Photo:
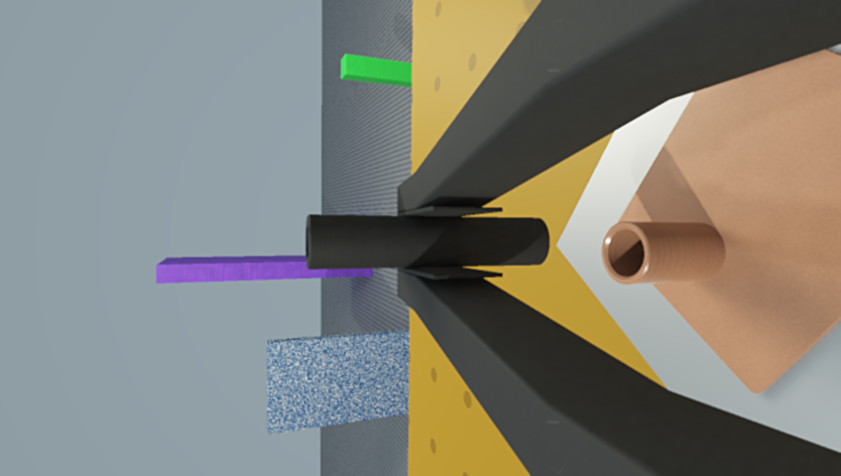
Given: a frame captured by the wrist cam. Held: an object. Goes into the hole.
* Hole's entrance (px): [623, 253]
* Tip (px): [537, 241]
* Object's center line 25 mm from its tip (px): [463, 241]
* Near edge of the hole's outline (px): [642, 253]
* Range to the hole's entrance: 17.0 cm
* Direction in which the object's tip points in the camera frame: [0.96, 0.00, 0.30]
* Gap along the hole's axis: 26 mm
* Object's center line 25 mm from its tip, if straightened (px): [466, 241]
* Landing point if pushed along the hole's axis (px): [602, 240]

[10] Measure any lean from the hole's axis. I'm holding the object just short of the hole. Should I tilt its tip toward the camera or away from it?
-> Away from the camera.

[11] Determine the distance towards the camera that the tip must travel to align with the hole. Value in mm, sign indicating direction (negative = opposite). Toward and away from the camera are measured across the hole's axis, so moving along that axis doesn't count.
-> 9

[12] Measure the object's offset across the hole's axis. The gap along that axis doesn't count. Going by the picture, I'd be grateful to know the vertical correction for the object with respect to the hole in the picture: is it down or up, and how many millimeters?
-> Down, 4 mm
